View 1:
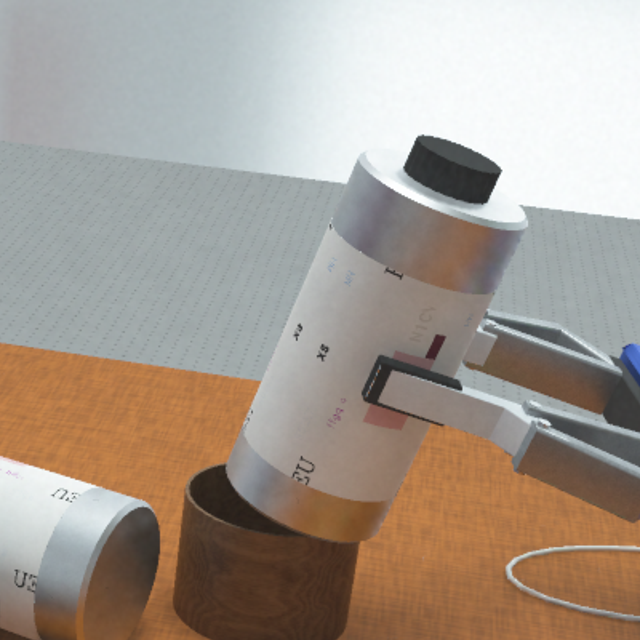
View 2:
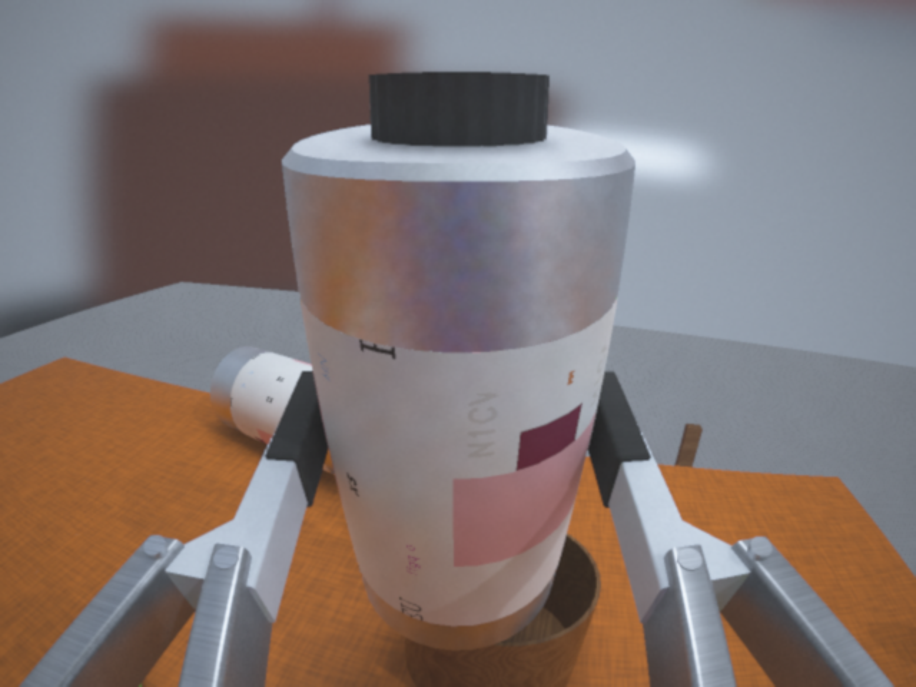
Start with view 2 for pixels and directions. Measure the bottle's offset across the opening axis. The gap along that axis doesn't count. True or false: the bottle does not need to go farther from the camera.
False
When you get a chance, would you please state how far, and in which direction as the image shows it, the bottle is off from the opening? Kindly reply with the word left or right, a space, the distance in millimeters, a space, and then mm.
left 16.6 mm
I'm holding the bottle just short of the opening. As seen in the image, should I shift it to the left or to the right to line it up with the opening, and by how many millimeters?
To the right, 16.6 mm
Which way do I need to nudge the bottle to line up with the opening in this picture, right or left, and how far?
Right, 16.6 mm
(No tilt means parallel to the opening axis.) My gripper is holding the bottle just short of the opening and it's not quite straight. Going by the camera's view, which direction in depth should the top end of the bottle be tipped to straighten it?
Away from the camera
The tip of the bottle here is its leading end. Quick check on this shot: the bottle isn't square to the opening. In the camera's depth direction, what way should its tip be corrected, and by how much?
Toward the camera, 15°
